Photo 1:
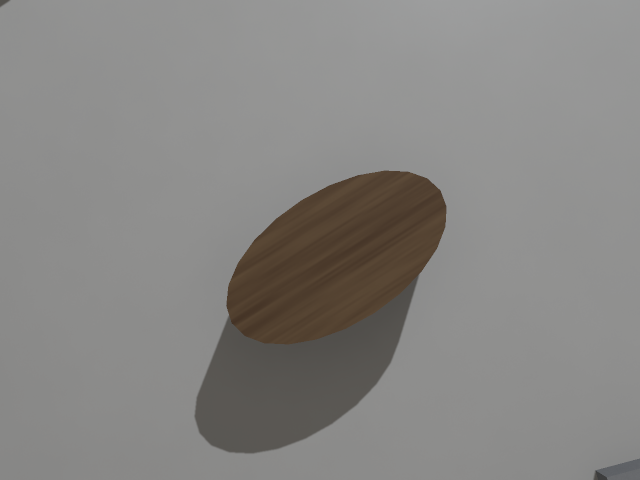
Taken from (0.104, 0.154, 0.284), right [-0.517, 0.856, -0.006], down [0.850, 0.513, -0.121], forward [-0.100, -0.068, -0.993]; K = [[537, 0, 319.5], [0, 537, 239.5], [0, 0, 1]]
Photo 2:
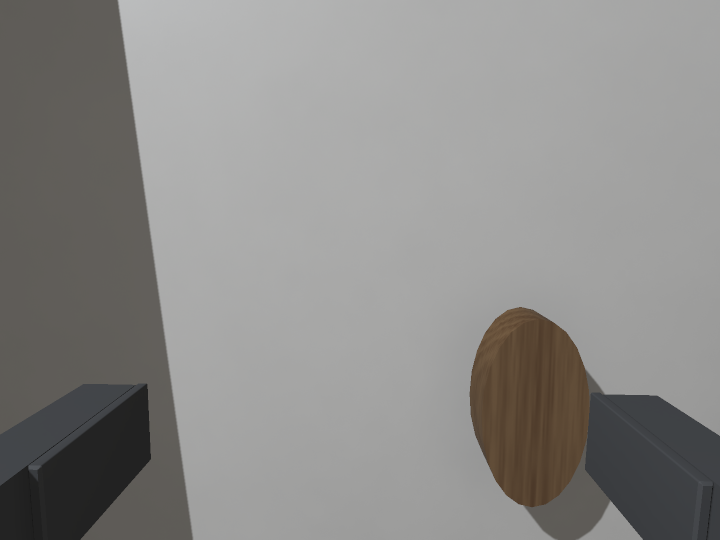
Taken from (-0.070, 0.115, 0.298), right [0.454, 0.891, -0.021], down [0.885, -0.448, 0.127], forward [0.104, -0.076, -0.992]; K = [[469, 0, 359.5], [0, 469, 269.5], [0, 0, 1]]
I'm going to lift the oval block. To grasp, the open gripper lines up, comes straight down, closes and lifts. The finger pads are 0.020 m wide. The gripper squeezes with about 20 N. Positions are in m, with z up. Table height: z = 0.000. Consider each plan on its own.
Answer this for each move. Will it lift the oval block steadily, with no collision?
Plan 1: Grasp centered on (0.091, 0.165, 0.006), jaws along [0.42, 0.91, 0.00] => Yes.
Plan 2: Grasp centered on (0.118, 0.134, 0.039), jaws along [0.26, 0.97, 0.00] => No.
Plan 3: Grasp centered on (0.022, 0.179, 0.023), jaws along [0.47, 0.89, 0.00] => No.
